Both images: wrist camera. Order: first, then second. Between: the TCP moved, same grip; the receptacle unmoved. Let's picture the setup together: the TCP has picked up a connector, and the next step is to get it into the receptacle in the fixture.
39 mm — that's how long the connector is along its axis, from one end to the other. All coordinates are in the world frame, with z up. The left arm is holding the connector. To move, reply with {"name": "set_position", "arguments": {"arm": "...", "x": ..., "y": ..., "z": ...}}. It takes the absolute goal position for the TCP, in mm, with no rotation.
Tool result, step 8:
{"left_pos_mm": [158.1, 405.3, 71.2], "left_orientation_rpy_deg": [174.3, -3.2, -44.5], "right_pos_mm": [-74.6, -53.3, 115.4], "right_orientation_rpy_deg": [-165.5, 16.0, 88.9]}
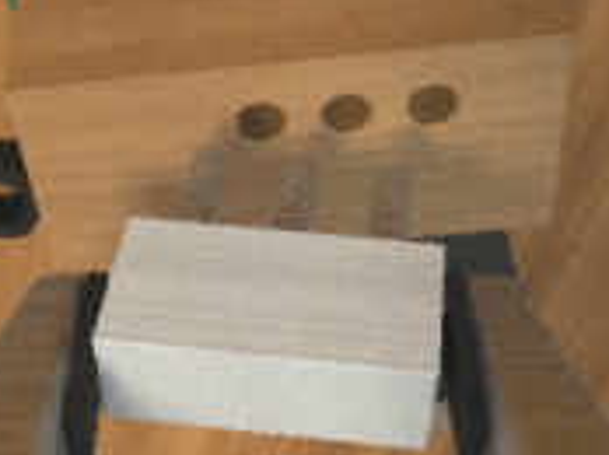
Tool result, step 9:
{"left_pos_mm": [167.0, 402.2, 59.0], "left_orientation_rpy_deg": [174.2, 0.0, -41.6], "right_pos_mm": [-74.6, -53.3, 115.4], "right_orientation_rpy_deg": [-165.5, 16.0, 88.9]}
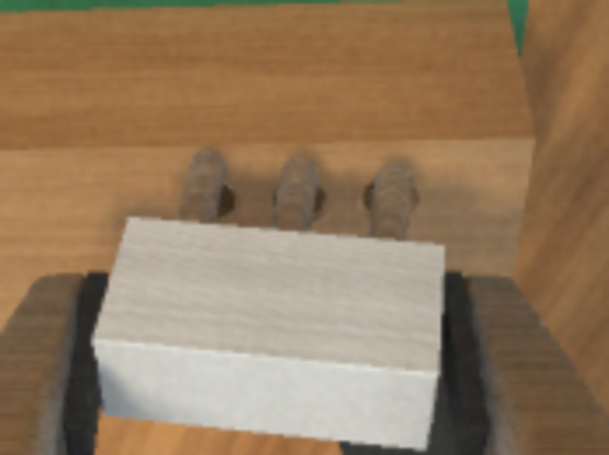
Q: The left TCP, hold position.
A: {"name": "set_position", "arguments": {"arm": "left", "x": 167.0, "y": 402.2, "z": 59.0}}
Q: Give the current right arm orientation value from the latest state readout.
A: [-165.5, 16.0, 88.9]
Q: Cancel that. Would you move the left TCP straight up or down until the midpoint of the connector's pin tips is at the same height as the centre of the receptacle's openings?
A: {"name": "set_position", "arguments": {"arm": "left", "x": 167.0, "y": 402.2, "z": 57.0}}
